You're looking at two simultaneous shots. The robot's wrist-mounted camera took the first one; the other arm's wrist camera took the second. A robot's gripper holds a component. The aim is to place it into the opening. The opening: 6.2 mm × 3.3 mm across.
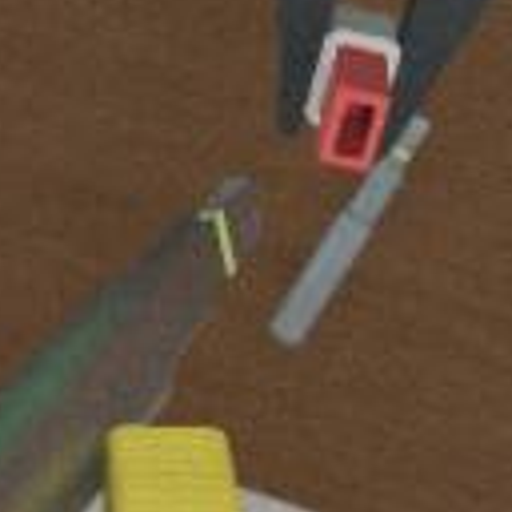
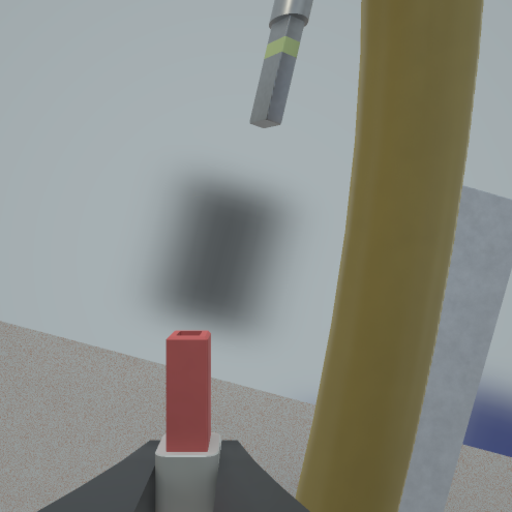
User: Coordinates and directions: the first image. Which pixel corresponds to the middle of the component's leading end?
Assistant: (244, 206)
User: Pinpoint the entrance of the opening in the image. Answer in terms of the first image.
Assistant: (354, 130)
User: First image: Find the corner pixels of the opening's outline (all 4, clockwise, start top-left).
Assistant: (347, 100), (377, 107), (361, 161), (331, 154)
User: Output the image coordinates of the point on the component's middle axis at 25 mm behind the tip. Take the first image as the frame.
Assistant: (158, 309)
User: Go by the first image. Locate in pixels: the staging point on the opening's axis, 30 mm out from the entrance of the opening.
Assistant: (358, 244)
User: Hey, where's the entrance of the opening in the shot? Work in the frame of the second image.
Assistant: (189, 333)
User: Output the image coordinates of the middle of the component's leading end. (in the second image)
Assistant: (264, 124)
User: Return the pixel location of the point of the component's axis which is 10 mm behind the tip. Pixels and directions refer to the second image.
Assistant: (280, 56)
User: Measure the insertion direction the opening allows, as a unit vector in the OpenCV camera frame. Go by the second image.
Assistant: [0.00, 1.00, -0.01]
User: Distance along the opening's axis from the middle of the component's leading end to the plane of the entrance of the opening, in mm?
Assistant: 30.0 mm
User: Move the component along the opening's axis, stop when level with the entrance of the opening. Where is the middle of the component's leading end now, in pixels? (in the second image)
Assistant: (264, 334)
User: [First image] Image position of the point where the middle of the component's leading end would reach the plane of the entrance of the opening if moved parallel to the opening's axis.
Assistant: (258, 98)
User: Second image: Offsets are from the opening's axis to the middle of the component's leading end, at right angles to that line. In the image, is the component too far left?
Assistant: No
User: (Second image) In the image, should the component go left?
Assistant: Yes
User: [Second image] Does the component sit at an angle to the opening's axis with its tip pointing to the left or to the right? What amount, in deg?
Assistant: 13° left
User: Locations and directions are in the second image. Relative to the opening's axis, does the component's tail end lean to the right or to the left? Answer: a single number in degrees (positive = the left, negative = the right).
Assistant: -13
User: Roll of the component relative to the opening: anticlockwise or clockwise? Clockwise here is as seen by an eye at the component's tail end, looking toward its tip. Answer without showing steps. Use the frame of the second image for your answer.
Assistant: anticlockwise
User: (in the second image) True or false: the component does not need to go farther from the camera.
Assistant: False
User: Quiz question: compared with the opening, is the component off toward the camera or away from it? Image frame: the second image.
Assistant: Toward it
